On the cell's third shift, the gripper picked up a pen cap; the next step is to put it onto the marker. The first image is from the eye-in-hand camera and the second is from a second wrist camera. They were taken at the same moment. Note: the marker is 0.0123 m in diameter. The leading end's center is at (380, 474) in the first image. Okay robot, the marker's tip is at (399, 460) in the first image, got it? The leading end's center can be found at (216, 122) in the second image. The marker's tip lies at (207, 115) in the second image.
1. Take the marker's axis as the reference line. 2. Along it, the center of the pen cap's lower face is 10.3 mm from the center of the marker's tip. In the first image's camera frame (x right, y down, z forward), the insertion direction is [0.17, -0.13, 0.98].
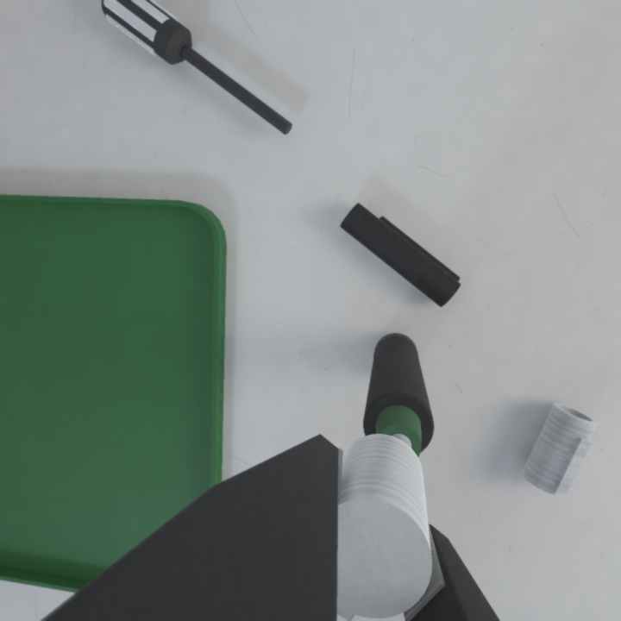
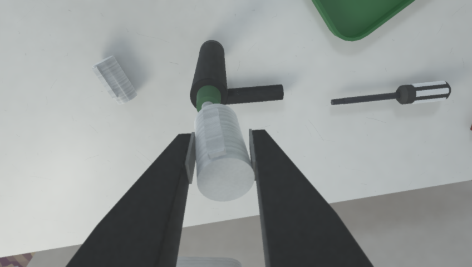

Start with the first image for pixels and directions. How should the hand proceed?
Swing the pen cap's back end 5.9° to the far side, pivoting on its leading end. Shift the pen cap 4.0 mm right and 1.3 mm to the far side. Then push it straight on.
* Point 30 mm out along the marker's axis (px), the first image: (401, 535)
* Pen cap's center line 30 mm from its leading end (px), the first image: (371, 543)
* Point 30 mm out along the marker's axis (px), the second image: (204, 154)
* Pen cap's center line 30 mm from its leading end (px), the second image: (224, 171)
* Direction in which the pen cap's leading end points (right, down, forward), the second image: [-0.15, -0.54, 0.83]
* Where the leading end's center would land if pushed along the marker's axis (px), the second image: (216, 111)
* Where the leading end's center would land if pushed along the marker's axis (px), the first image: (381, 454)
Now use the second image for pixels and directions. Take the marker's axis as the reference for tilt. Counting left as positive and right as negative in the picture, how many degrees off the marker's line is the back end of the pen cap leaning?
-5.3°
